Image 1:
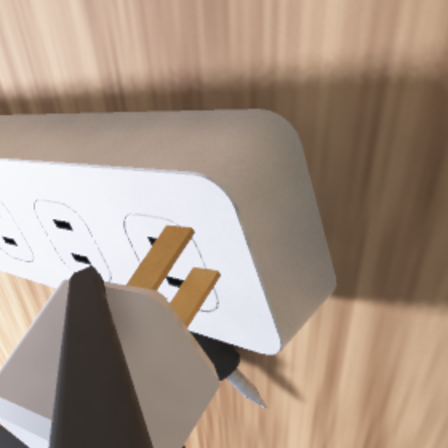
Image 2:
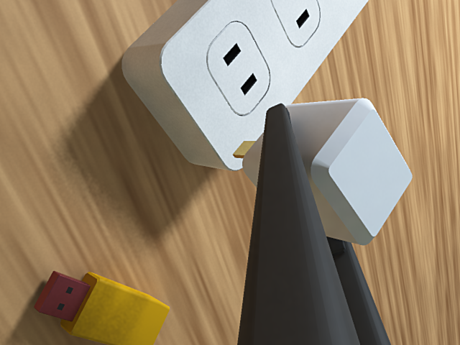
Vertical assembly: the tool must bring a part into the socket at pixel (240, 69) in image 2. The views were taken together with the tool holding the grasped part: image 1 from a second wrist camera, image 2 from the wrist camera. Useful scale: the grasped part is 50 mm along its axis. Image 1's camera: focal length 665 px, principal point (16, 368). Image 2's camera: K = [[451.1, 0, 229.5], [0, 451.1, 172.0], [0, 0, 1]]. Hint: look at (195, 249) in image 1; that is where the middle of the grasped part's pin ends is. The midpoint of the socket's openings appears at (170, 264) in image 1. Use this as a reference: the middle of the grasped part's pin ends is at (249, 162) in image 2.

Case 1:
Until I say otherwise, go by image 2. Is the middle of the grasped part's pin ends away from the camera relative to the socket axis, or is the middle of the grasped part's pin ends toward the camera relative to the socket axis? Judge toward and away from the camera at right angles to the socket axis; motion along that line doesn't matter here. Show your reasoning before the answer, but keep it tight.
Image 2: tip at (249, 162), socket at (240, 69)
Image 1: tip at (195, 249), socket at (170, 264)
Let g be the gap along the axis, d the offset away from image 2's camera, and s the offset downward in image 2
s ≈ 30.9 mm
In image 2 it looks 1.8 mm out along the axis: 0.71 g + 0.7 d - 0.1 s = 1.8
In image 1 it looks 1.4 mm across the axis (right is positive): -0.99 d - 0.1 s = 1.4
Solving: g = 11.4 mm, d = -4.5 mm
Answer: toward
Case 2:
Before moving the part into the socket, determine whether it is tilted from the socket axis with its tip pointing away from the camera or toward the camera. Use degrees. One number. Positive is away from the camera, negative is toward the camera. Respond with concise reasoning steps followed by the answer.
Tip at (249, 162)
30 mm back along its center line: (314, 168)
If it were straight, that would be at (326, 175)
The difference has a component of 10.9 px toward the camera
At about 2.11 px/mm, that's 10.9 / 2.11 = 5.2 mm
Its tail end leans asin(5.2 / 30) = 10° that way, so its tip points away from the camera
Answer: 10
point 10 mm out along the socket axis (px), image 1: (144, 290)
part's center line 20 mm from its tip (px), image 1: (142, 330)
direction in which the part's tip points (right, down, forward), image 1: [0.56, -0.81, 0.20]
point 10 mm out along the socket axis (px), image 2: (262, 68)
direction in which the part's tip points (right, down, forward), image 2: [-0.56, -0.07, 0.83]
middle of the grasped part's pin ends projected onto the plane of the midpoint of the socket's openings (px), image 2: (226, 159)
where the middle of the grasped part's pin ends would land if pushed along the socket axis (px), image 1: (230, 213)
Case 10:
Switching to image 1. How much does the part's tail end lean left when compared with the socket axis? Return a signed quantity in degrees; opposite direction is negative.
-10
